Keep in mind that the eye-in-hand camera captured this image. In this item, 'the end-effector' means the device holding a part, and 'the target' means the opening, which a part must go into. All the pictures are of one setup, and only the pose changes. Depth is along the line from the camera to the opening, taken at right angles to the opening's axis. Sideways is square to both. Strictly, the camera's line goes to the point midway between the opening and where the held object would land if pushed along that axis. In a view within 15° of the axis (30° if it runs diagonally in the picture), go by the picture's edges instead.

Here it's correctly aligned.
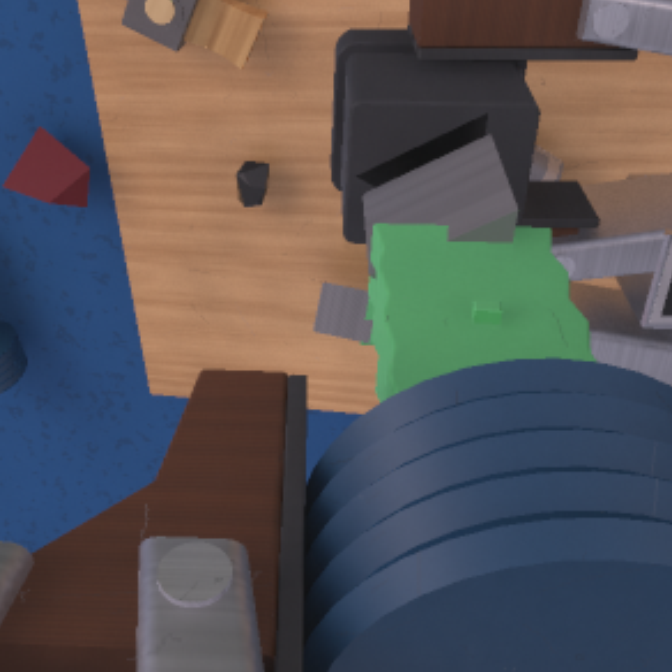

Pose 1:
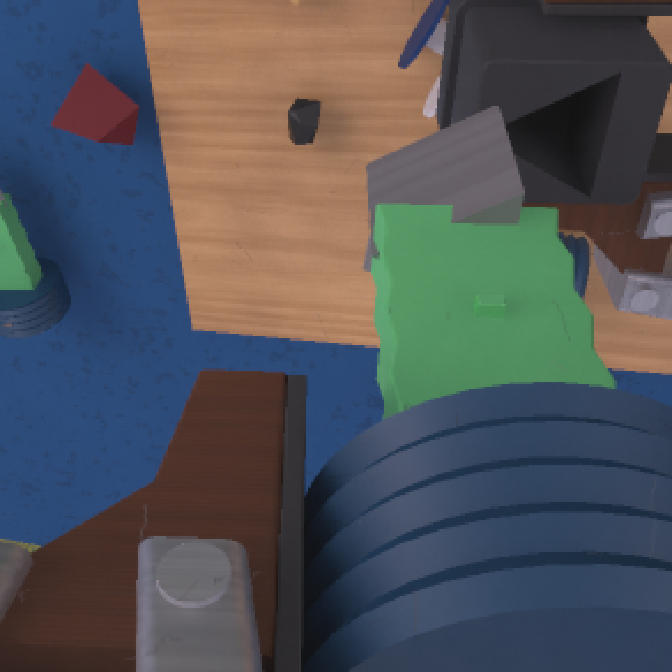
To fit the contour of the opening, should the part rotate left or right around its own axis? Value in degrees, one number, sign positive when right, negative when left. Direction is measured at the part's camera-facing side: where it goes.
0
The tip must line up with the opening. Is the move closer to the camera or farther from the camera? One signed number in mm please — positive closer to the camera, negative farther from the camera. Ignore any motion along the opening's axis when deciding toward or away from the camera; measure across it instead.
-6.7
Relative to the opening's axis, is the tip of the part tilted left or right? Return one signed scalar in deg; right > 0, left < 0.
0
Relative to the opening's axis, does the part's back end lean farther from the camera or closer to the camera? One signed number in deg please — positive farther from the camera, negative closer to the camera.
1
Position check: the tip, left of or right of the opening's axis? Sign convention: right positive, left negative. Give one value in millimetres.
-14.9
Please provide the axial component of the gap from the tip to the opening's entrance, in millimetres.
8.3

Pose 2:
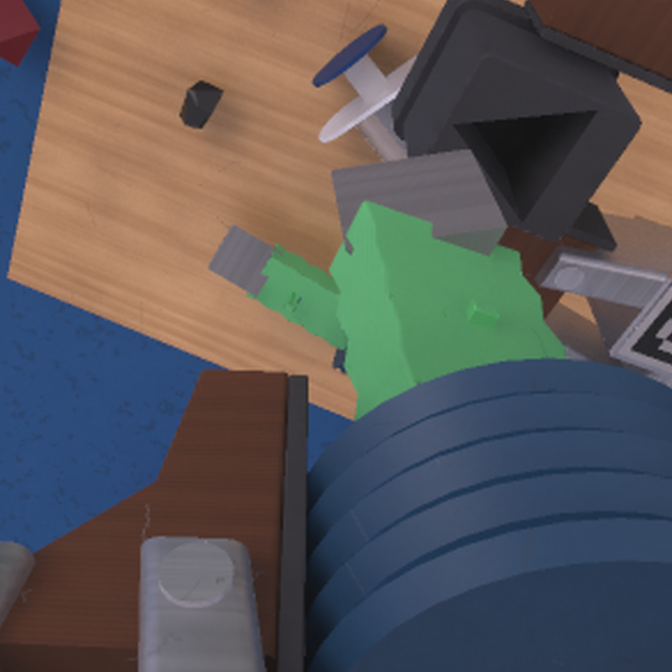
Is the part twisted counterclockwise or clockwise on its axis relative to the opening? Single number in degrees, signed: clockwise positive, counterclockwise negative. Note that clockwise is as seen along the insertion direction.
-1
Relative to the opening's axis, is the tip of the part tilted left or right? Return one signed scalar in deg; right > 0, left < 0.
-5
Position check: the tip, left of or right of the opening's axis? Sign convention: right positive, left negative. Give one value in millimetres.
-16.3
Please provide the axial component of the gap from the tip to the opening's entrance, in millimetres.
9.2

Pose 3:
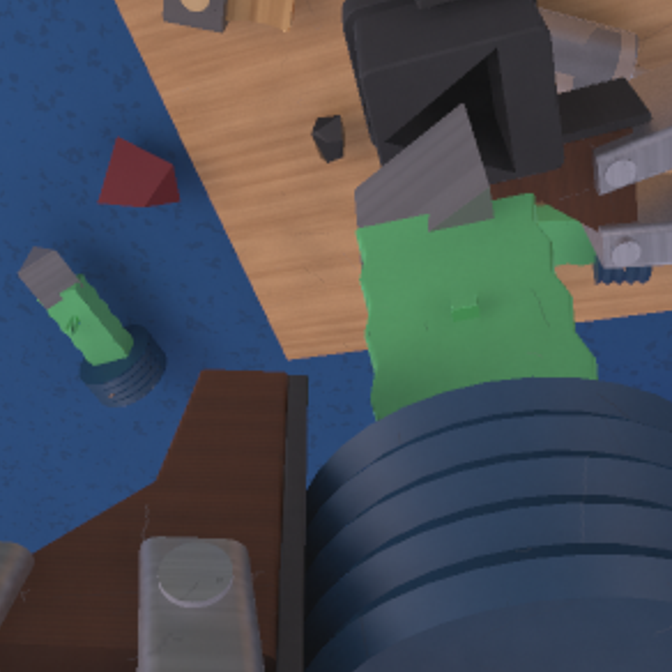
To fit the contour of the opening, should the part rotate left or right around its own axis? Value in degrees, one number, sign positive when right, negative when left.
-1
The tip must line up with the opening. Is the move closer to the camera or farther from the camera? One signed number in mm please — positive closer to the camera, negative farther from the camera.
0.6
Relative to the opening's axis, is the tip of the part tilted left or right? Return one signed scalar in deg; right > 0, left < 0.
0
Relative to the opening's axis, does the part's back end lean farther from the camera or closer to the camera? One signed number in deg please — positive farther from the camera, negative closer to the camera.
0
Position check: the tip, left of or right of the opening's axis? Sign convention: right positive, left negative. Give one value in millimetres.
-5.5
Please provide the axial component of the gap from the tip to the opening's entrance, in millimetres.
8.2

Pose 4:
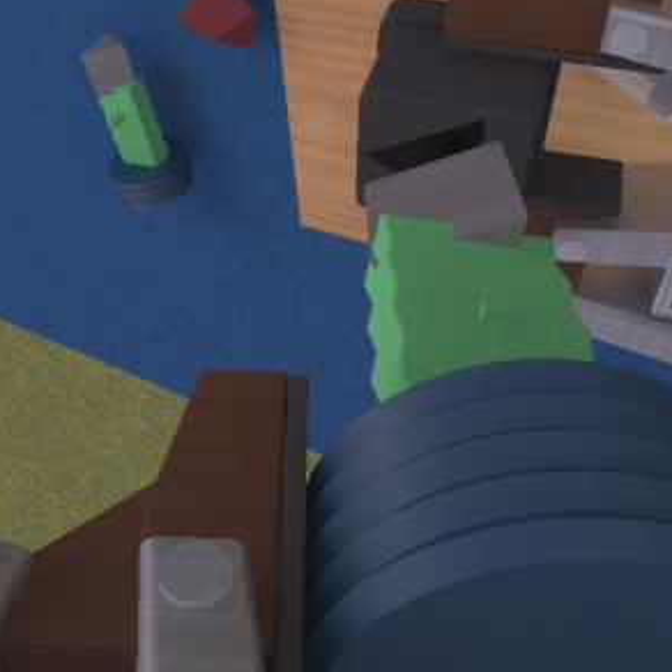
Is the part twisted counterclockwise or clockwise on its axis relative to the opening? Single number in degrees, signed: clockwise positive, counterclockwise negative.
8
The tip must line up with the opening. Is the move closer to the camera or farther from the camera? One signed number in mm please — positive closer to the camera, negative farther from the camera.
-5.8
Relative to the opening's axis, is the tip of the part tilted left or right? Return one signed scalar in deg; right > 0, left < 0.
-14
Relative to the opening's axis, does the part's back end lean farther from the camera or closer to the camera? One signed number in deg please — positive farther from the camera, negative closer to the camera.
-16
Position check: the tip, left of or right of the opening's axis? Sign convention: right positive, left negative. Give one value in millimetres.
1.4
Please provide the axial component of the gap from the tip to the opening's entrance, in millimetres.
12.2

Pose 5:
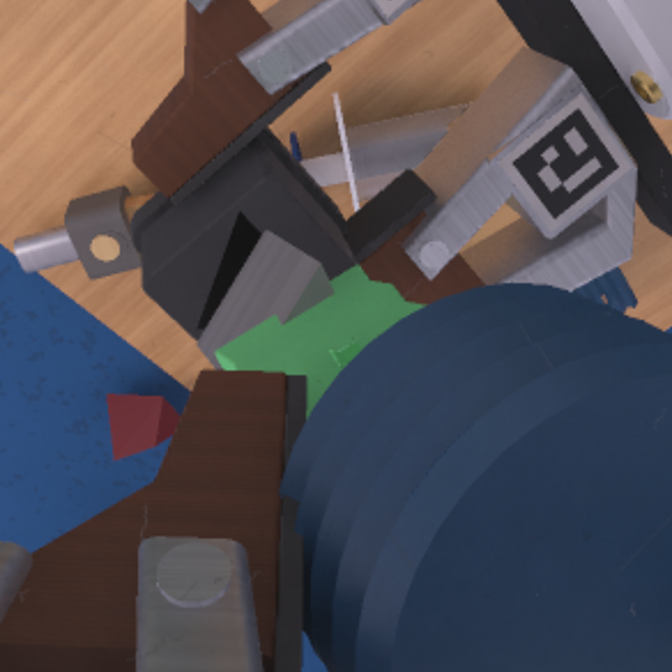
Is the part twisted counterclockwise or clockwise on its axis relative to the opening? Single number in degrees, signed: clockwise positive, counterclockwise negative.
16
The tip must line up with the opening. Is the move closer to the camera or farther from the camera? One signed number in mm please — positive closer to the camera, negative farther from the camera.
0.1
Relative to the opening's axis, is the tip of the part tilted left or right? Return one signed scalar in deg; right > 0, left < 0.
-13
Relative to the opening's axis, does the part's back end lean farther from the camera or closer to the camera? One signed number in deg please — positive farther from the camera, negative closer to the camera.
-7
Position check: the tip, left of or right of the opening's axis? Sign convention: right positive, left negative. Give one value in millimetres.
0.1
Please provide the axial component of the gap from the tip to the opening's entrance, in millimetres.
6.4

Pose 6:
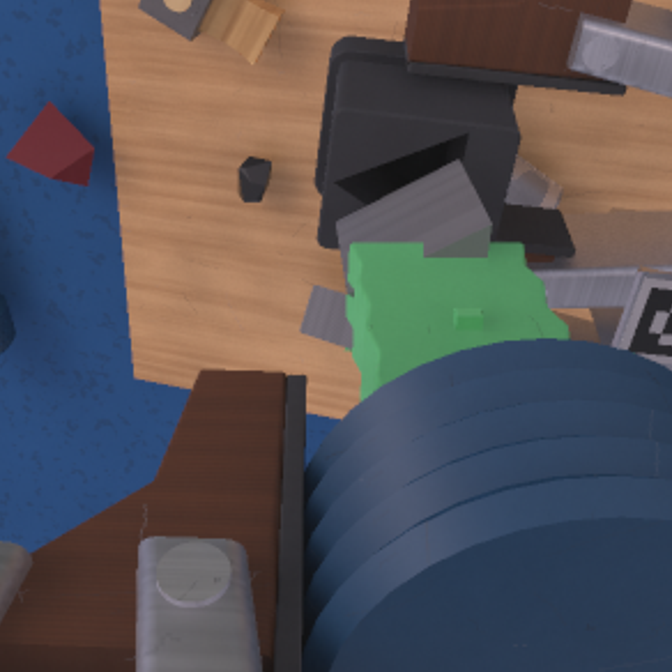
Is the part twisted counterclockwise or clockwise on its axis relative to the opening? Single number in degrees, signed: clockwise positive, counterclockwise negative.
-5
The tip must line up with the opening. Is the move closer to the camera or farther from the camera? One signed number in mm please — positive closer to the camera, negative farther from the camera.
1.9
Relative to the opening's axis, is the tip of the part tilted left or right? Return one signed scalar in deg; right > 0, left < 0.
-7
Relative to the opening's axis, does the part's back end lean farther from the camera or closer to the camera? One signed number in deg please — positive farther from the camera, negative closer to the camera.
-4
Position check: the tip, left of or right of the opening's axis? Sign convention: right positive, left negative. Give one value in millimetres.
-0.4
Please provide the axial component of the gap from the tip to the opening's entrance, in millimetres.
4.2

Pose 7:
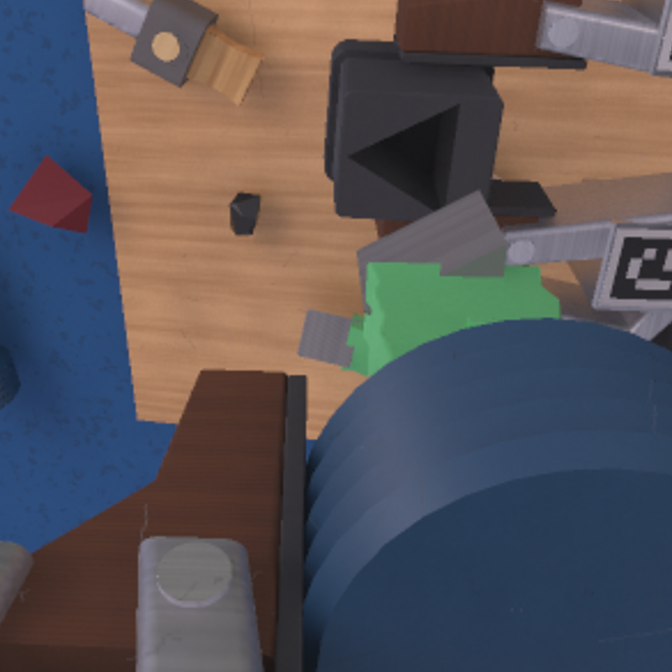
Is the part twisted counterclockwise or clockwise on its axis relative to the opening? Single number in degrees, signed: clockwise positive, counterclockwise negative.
-2
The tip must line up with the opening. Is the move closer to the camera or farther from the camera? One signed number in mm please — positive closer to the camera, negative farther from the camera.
2.4
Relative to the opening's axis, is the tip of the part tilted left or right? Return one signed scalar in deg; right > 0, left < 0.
-2
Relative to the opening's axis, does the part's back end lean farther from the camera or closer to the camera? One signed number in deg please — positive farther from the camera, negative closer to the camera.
-5
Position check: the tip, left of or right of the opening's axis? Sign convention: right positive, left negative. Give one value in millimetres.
-0.9
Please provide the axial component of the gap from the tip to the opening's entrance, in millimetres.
25.9
